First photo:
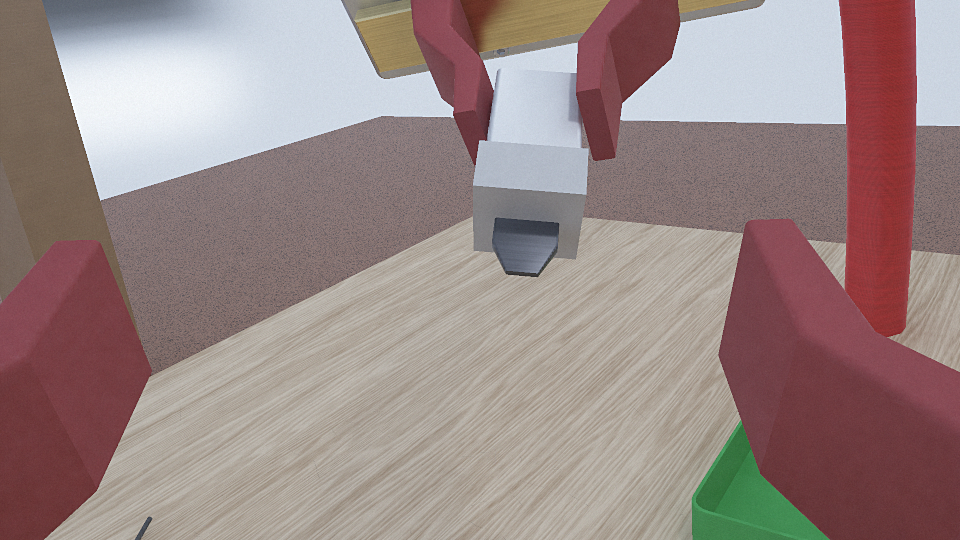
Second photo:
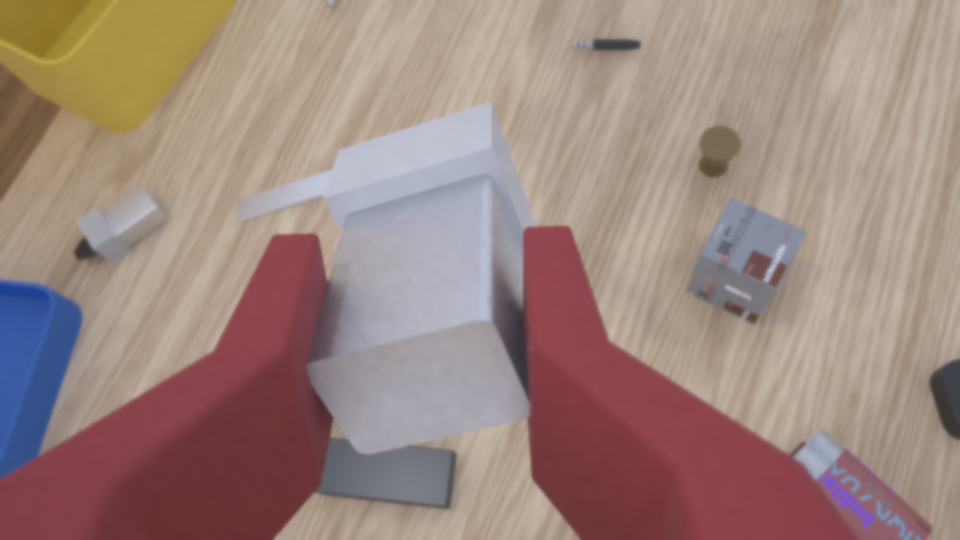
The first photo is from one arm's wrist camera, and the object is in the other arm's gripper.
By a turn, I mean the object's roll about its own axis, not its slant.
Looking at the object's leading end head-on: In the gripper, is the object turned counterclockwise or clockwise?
clockwise
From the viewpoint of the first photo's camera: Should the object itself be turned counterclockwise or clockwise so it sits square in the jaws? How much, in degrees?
counterclockwise, 17°
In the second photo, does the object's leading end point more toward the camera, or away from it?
away
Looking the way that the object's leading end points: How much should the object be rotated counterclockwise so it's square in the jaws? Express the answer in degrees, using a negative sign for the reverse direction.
-17
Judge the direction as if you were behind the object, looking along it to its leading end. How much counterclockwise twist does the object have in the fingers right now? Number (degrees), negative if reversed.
17
